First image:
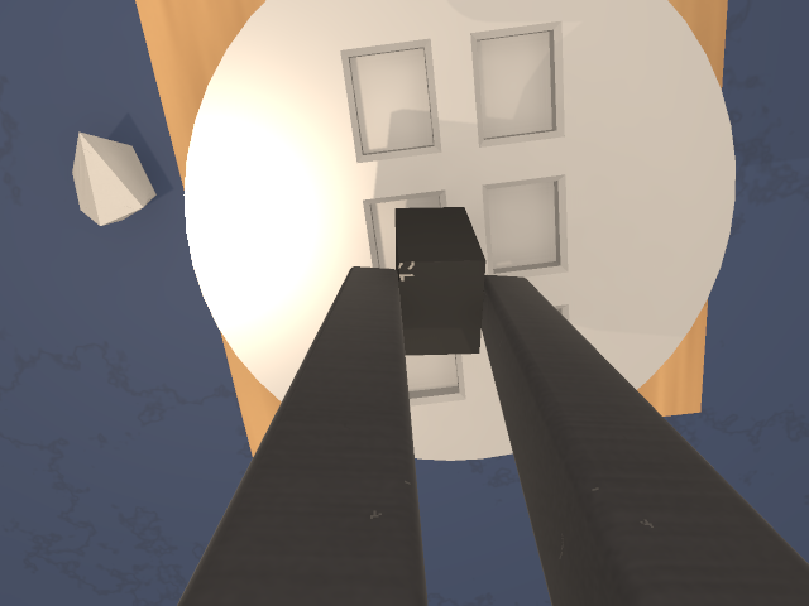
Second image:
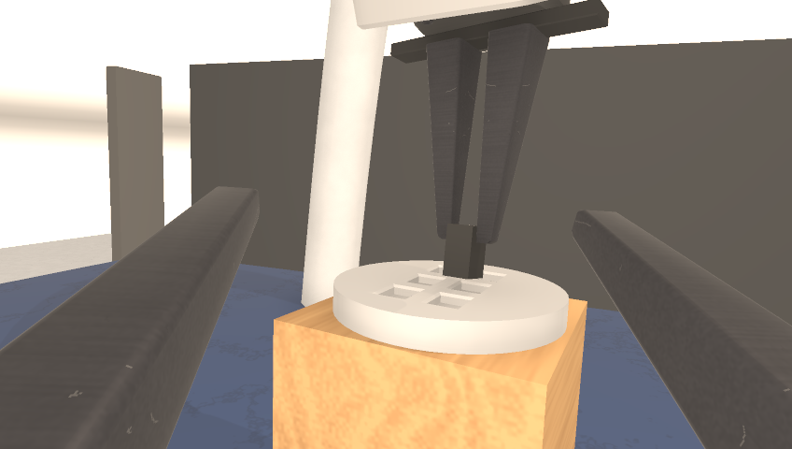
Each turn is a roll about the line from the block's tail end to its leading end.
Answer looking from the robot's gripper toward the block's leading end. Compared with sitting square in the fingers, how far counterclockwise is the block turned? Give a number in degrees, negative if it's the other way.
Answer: +5

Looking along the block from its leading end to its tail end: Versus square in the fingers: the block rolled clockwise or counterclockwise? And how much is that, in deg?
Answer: Clockwise, 5 deg
